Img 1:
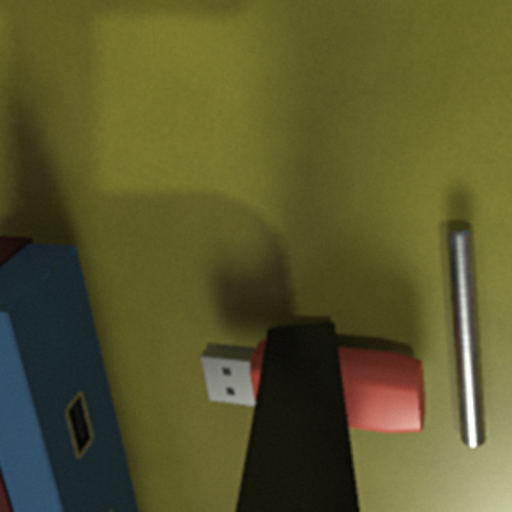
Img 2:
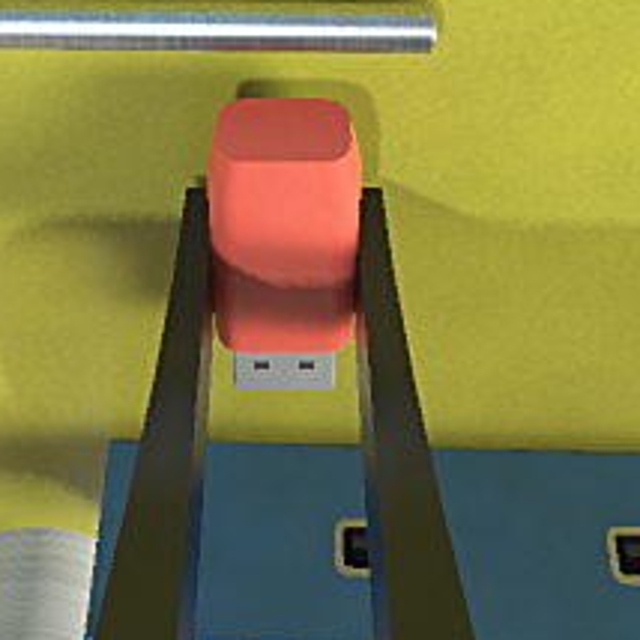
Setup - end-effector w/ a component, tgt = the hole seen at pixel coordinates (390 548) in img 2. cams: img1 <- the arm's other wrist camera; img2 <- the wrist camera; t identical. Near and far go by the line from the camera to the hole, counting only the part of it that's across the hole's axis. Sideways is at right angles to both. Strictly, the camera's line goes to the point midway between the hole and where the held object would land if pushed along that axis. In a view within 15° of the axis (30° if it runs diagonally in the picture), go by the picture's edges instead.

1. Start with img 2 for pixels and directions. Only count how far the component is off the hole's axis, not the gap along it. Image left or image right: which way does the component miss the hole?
Image left

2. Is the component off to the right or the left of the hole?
It's off to the left.

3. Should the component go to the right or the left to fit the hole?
It should go to the right.

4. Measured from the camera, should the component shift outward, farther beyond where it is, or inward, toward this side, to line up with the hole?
Inward
